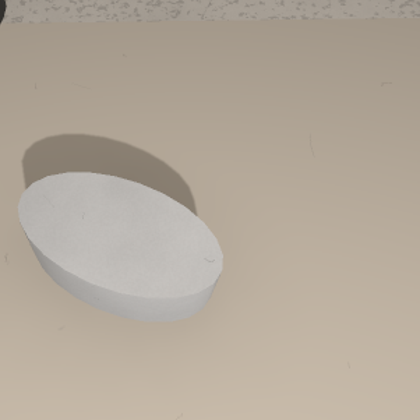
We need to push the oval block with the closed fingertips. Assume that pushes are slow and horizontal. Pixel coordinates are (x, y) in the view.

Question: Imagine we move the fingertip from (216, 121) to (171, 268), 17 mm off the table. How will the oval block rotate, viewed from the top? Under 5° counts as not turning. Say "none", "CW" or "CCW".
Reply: CW
